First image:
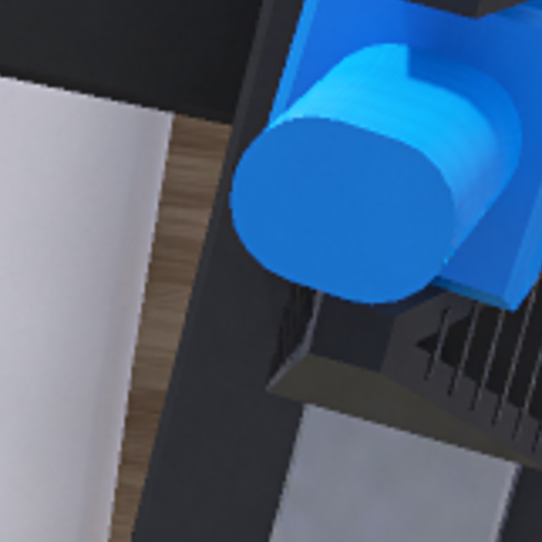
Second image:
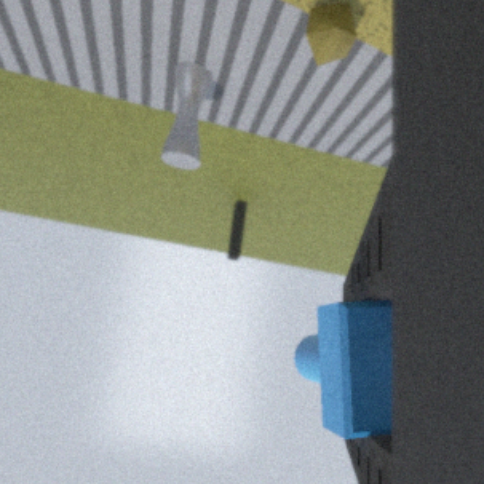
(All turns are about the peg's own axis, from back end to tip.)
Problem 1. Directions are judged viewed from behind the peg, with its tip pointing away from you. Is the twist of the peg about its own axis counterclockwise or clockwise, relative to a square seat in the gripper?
counterclockwise

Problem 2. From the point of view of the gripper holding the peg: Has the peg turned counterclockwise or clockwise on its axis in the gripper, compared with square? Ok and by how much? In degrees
counterclockwise, 3°

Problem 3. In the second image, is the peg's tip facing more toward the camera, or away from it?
away

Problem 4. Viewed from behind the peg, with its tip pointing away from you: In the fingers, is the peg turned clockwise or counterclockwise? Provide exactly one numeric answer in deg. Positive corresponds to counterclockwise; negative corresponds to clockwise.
+3
